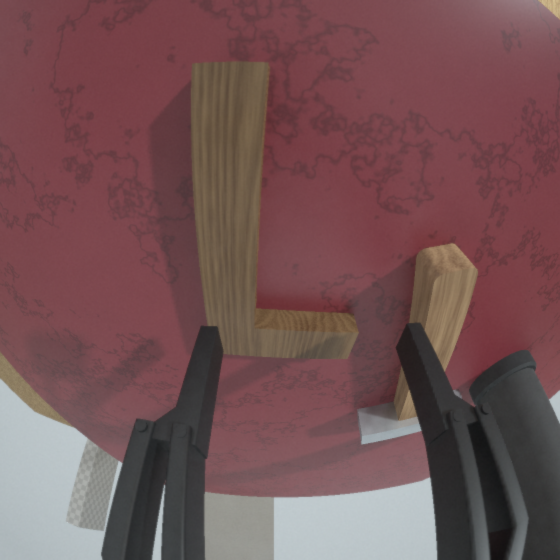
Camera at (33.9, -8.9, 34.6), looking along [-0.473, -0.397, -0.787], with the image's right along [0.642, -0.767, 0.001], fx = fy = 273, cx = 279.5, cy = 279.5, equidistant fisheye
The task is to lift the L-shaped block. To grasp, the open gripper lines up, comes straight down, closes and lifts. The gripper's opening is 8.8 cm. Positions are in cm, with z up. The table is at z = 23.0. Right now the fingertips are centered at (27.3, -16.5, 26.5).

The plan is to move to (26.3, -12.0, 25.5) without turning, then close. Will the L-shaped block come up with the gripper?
No.

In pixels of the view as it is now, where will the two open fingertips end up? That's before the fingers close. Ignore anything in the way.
(136, 290) and (322, 291)

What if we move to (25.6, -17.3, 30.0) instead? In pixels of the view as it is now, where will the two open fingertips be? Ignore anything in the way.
(206, 422) and (397, 416)

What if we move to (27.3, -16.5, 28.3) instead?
(215, 371) and (411, 365)

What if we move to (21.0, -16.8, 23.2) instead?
(187, 346) and (312, 348)

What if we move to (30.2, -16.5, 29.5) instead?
(251, 367) and (475, 352)

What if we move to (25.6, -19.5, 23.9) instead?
(253, 340) and (390, 337)

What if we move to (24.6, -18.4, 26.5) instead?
(225, 375) and (379, 372)

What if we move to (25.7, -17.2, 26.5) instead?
(217, 359) and (383, 356)

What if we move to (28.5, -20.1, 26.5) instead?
(294, 357) and (446, 347)
